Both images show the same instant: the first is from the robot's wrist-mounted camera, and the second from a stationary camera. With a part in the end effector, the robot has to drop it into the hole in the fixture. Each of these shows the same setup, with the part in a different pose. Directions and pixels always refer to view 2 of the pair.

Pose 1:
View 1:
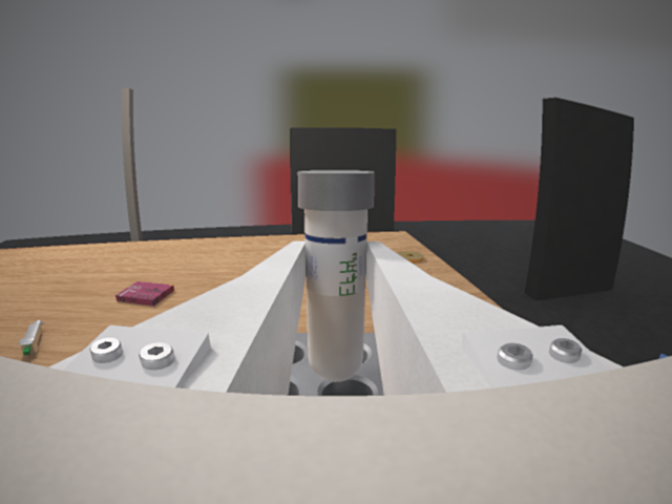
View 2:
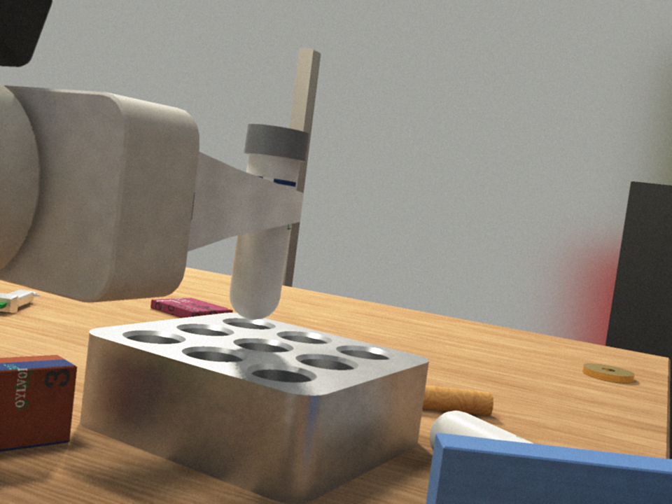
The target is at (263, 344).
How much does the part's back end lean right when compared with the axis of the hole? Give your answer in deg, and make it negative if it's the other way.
1
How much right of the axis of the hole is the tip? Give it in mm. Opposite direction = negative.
-7.3
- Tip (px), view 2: (251, 319)
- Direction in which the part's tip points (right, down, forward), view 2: [-0.15, 0.99, 0.04]

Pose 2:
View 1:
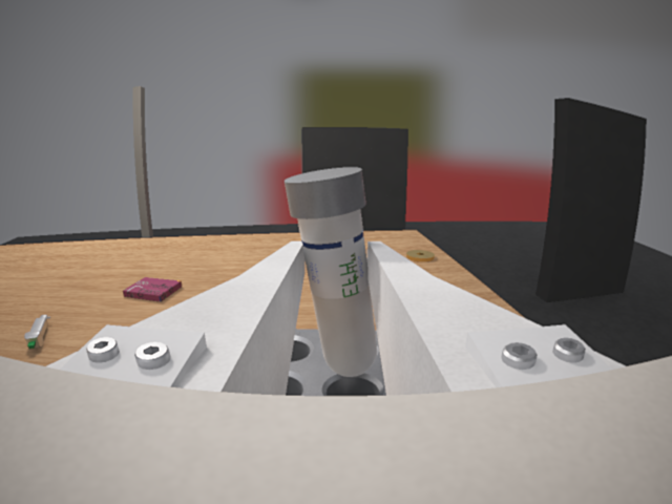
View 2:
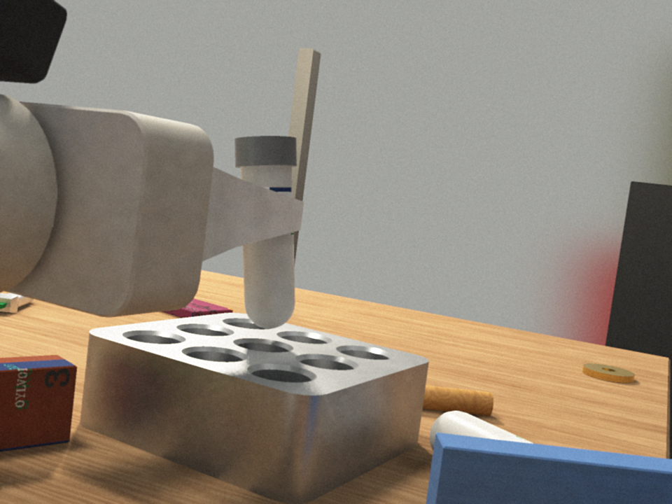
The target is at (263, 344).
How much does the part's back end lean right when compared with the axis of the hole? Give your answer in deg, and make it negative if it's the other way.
-8
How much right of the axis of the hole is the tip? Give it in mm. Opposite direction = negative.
2.4
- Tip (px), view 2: (270, 327)
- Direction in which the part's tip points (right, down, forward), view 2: [0.02, 1.00, 0.05]

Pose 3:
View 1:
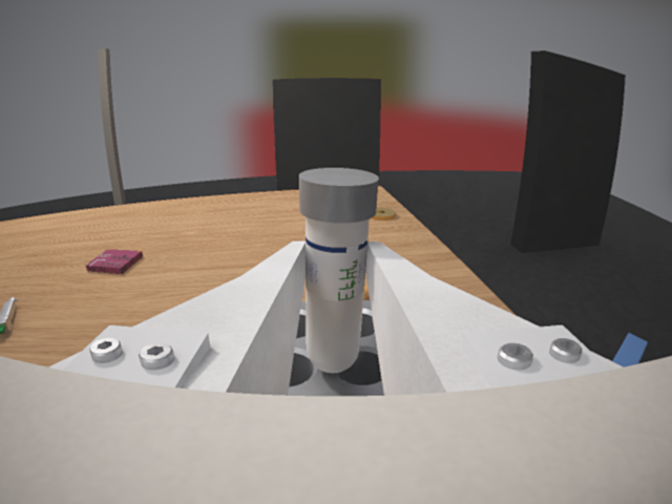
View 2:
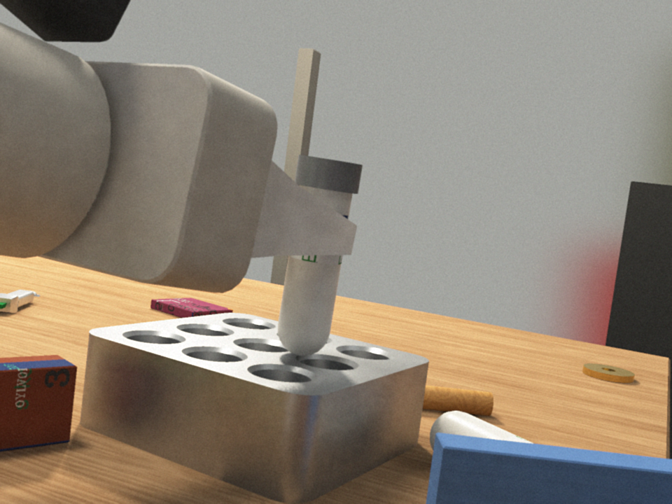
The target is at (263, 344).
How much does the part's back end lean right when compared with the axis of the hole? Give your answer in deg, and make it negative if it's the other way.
2
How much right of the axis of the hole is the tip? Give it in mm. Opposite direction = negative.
17.8
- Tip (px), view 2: (299, 354)
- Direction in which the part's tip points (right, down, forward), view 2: [-0.16, 0.98, 0.09]

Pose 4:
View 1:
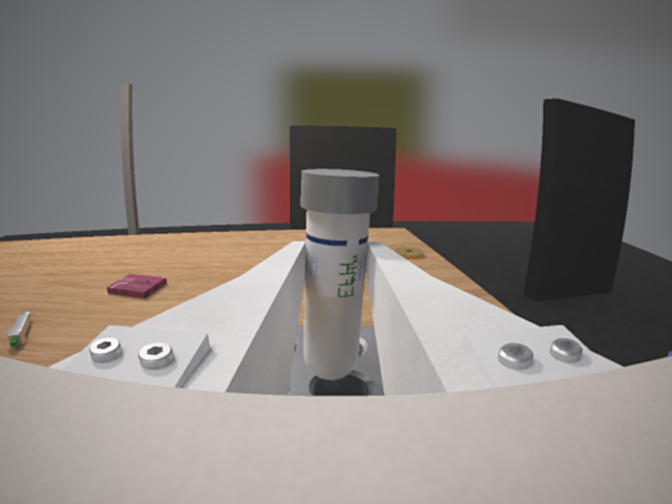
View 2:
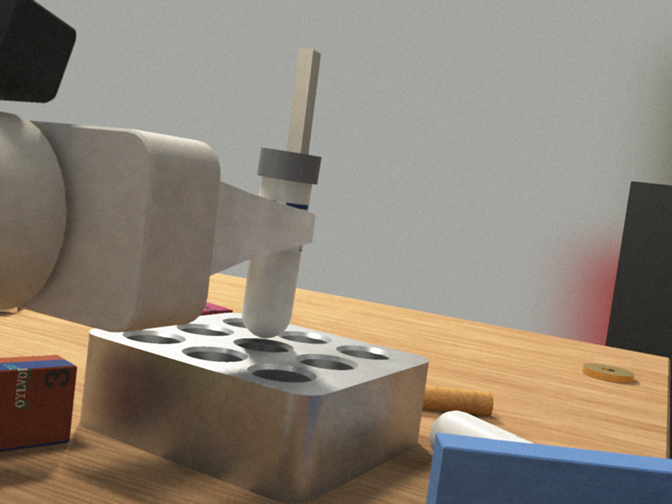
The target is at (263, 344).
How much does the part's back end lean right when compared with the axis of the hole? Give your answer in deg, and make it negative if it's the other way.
2
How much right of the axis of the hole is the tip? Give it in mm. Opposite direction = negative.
-0.6
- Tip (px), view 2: (263, 337)
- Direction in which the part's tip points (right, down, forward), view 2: [-0.16, 0.98, 0.10]

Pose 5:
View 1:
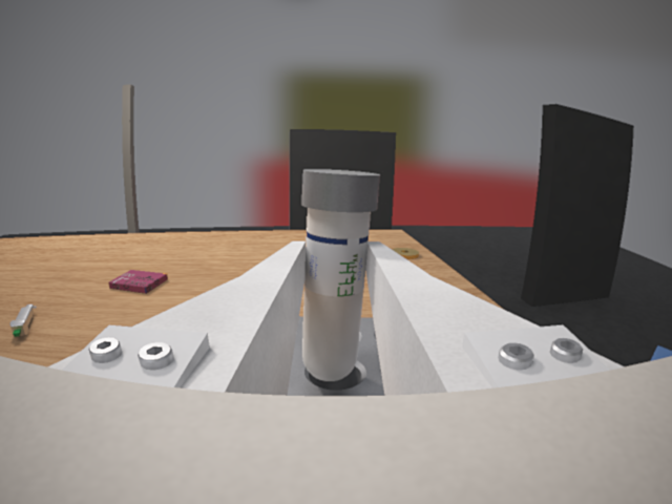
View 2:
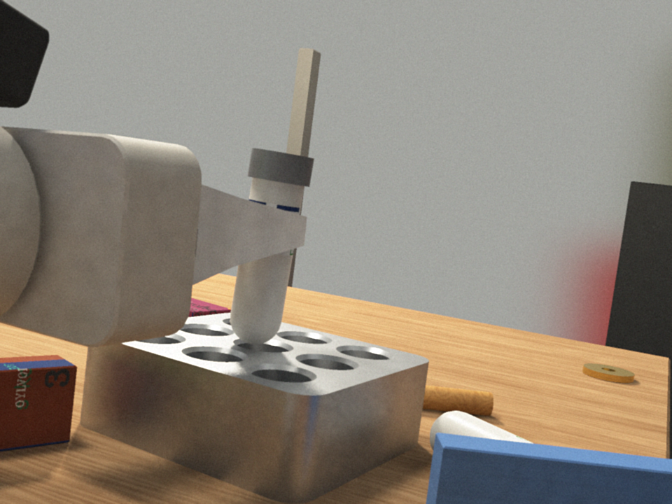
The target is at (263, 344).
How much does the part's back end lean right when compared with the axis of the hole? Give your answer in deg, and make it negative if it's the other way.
2
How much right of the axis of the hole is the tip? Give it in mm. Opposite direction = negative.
-5.6
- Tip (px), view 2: (251, 343)
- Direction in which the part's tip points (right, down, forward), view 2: [-0.17, 0.98, 0.08]
